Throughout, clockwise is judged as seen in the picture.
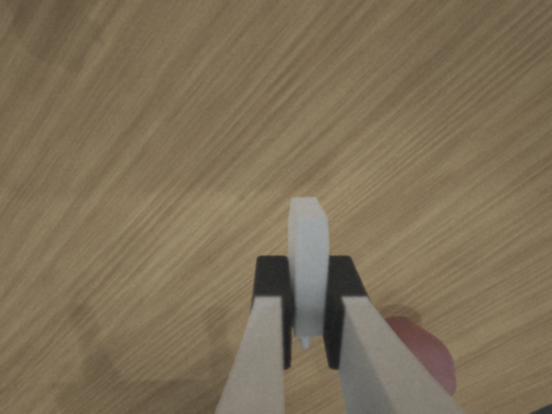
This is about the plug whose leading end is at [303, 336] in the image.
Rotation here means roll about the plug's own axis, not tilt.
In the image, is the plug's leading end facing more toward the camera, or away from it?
Away
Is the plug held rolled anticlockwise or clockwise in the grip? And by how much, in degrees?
Anticlockwise, 4°
